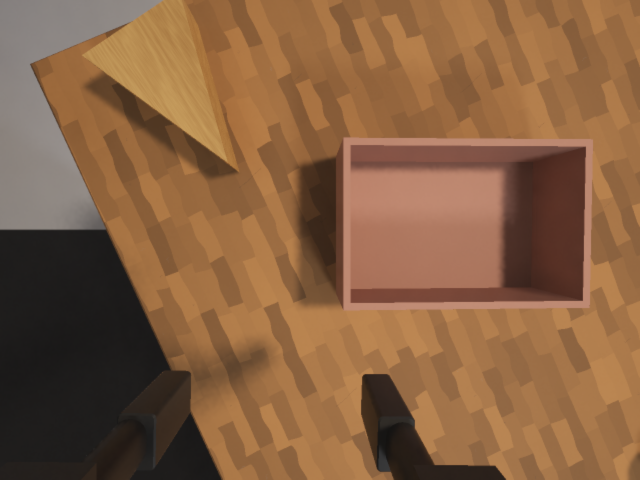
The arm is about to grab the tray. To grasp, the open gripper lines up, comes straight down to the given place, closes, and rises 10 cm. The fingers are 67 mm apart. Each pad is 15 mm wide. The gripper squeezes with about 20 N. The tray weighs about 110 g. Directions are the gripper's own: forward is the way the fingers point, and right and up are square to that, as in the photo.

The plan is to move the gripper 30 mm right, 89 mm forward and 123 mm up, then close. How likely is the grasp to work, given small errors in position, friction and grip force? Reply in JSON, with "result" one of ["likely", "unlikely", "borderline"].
{"result": "unlikely"}
